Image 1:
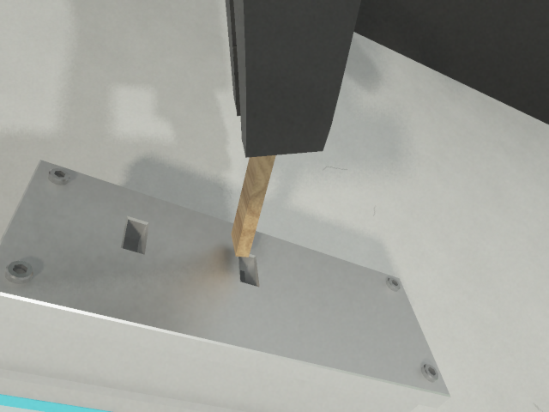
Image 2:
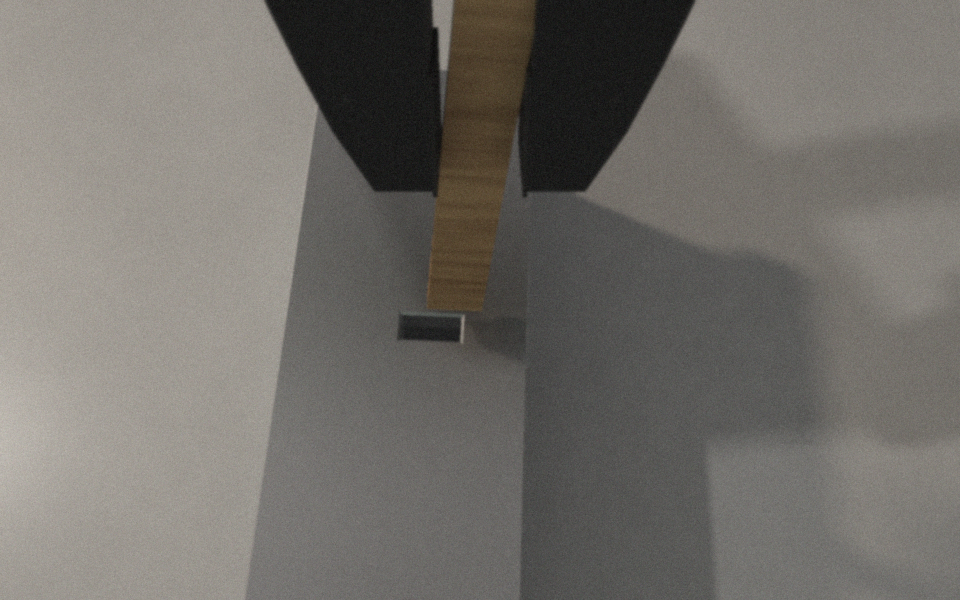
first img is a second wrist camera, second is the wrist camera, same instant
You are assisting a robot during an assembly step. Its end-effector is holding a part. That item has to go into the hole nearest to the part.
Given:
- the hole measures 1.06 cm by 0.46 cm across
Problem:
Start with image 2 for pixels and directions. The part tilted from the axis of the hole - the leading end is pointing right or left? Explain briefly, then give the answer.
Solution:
Leading end at x=454, y=303
50 mm back along its center line: x=486, y=69
If it were straight, that would be at x=441, y=141
The difference has a component of 55.0 px right
At about 8.27 px/mm, that's 55.0 / 8.27 = 6.7 mm
Its tail end leans asin(6.7 / 50) = 8° that way, so its leading end points left
Answer: Left
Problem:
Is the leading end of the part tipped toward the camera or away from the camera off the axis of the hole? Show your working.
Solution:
Leading end at x=454, y=303
50 mm back along its center line: x=486, y=69
If it were straight, that would be at x=441, y=141
The difference has a component of 75.1 px away from the camera
At about 6.89 px/mm, that's 75.1 / 6.89 = 10.9 mm
Its tail end leans asin(10.9 / 50) = 13° that way, so its leading end points toward the camera
Answer: Toward
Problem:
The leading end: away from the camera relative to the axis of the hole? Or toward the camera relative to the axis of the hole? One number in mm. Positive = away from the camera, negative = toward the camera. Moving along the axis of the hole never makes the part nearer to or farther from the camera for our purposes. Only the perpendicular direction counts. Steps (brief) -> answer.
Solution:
Image 2: leading end at x=454, y=303, hole at x=430, y=327
Image 1: leading end at x=239, y=246, hole at x=248, y=268
Let g be the gap along the axis, d the offset away from image 2's camera, and s the offset to the right in image 2
s ≈ 4.6 mm
In image 2 it looks 3.5 mm out along the axis: 0.36 g + 0.93 d - 0.04 s = 3.5
In image 1 it looks 3.4 mm out along the axis: 0.79 g - 0.36 d + 0.49 s = 3.4
Solving: g = 2.8 mm, d = 2.9 mm
Answer: 2.9
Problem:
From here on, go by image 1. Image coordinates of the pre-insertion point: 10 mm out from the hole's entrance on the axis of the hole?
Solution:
x=265, y=241
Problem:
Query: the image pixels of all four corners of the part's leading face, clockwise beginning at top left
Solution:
x=230, y=235, x=243, y=236, x=248, y=258, x=235, y=257
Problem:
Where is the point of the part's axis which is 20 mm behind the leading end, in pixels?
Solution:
x=255, y=180
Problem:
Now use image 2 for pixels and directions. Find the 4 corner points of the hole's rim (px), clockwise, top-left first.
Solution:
x=401, y=313, x=461, y=316, x=460, y=341, x=399, y=338
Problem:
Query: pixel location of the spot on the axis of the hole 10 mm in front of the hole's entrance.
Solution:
x=427, y=306
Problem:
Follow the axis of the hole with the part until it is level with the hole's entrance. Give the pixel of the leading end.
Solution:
x=454, y=309
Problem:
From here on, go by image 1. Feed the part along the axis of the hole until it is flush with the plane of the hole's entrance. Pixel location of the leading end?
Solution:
x=234, y=253
